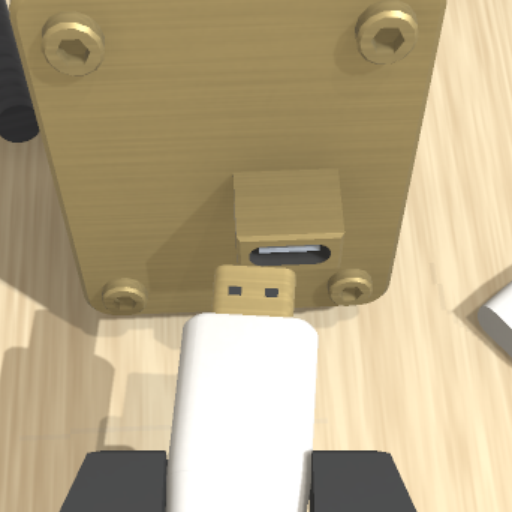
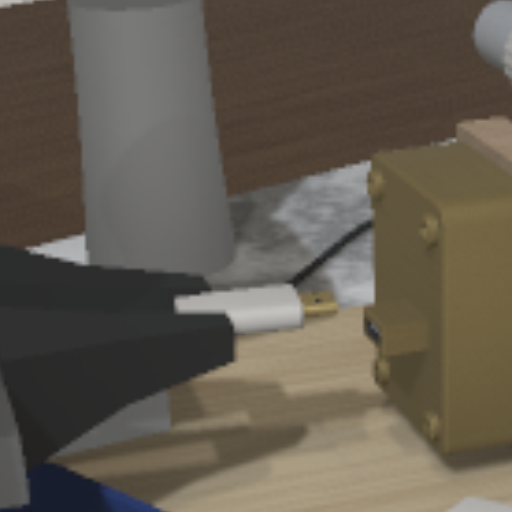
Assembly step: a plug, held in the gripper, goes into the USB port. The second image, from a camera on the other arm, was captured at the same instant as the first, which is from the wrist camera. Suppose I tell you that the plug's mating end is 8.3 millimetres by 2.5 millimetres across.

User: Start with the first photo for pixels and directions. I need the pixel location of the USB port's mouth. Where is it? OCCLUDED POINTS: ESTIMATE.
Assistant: (290, 255)

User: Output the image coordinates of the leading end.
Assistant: (255, 272)

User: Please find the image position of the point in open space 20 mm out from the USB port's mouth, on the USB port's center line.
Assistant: (302, 415)

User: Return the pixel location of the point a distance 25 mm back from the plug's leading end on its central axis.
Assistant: (237, 494)

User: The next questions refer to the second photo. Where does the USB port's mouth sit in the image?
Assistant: (372, 331)

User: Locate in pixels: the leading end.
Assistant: (334, 302)

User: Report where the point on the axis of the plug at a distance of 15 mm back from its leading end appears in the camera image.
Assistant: (255, 310)

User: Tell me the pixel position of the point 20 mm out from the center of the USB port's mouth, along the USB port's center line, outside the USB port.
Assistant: (271, 347)

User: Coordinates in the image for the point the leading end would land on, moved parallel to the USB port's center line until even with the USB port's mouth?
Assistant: (364, 297)

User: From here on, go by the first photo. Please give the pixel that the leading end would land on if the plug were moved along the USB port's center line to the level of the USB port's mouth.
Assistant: (252, 224)

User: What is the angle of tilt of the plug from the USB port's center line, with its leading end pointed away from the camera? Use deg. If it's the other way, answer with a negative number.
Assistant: 1

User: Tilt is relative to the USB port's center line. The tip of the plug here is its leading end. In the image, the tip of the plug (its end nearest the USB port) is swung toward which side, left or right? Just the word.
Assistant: right

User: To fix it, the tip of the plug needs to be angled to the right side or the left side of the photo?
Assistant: It needs to be angled to the left side.

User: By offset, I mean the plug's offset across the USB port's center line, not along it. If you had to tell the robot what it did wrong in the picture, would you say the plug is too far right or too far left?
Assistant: I'd say it's too far left.

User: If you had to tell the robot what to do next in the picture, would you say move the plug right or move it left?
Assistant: I'd say move it right.

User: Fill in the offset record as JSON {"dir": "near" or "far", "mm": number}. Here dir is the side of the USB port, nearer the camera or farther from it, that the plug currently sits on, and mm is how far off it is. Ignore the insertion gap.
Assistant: {"dir": "near", "mm": 5.4}

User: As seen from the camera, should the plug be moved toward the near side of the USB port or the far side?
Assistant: far

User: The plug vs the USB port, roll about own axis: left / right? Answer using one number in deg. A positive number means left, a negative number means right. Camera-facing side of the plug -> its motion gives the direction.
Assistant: 0

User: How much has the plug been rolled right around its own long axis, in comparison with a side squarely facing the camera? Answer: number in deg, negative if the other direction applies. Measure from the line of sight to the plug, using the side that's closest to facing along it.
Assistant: -3
